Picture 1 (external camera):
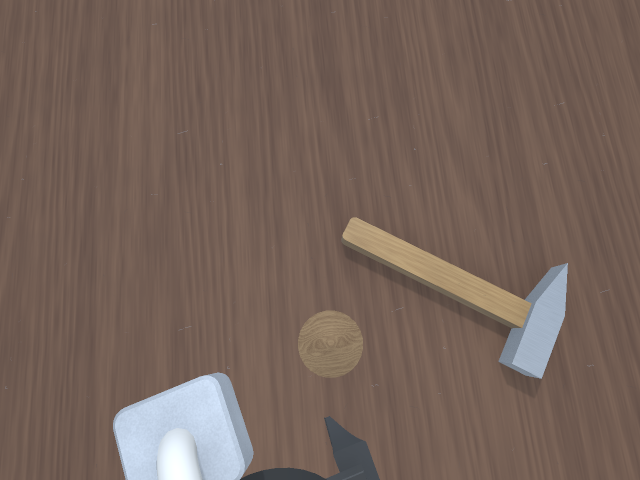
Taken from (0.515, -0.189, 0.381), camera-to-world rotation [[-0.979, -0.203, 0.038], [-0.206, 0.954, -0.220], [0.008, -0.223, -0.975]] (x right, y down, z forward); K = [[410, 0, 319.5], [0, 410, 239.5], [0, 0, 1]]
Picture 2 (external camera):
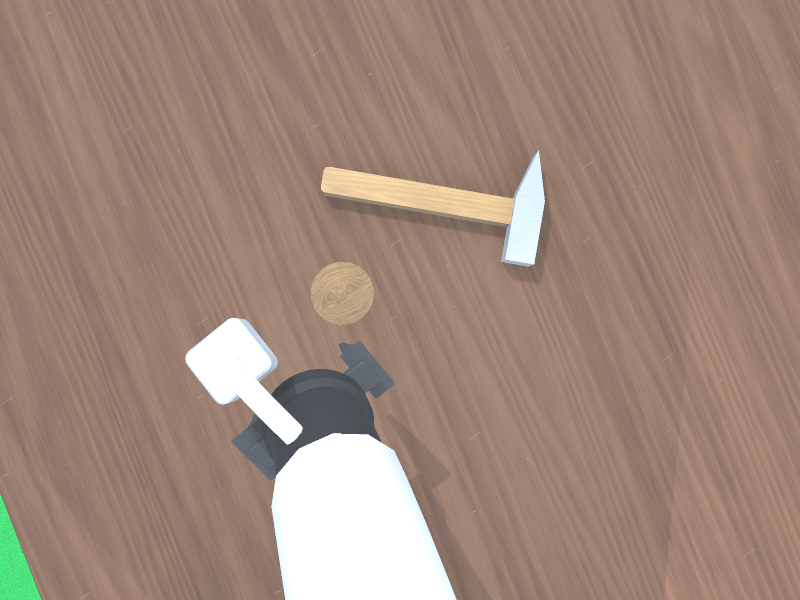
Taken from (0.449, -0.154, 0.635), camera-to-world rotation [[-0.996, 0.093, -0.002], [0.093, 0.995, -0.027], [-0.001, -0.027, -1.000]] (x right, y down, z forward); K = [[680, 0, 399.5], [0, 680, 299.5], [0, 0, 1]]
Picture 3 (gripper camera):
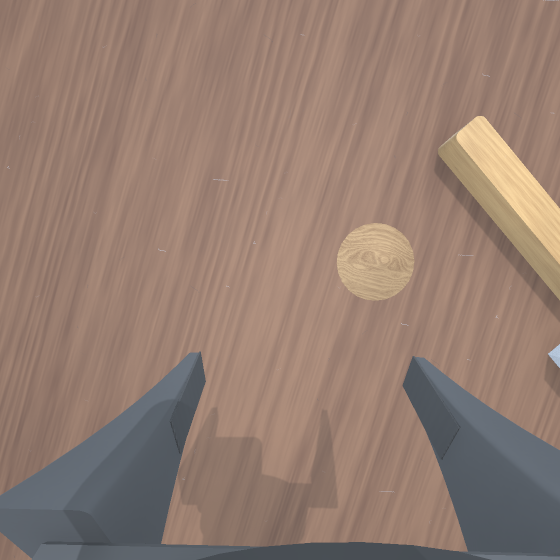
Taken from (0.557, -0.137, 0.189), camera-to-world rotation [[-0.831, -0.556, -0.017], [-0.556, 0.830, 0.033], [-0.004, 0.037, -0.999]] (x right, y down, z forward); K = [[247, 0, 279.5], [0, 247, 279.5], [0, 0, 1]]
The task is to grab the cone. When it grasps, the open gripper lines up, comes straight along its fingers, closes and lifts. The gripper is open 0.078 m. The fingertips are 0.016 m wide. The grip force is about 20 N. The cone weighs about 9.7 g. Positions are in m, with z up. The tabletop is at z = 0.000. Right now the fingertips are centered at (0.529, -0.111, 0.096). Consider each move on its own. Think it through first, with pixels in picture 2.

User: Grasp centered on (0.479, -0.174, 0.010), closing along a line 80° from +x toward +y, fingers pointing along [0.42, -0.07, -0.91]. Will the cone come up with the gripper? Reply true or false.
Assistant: Open fingertips: (362, 342) and (369, 257)
Their height above the table: 0.010 m
Way in: clear.
Between the pads: nothing. They close 0.004 m short of it.
Answer: false

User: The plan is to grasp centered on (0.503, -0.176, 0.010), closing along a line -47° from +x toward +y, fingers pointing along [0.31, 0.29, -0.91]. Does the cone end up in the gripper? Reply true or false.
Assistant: Open fingertips: (308, 271) and (371, 328)
Their height above the table: 0.010 m
Way in: clear.
The fingers overlap it by 0.009 m from their tips.
They meet a corner or a slope.
That's too steep for friction to hold.
Answer: false
